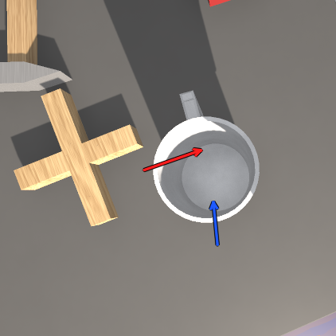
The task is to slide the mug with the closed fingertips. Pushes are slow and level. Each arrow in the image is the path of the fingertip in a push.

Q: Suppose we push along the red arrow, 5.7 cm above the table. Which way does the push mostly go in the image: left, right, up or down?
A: right

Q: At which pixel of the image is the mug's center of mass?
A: (211, 169)

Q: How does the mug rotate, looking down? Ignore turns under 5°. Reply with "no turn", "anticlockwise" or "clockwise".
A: clockwise
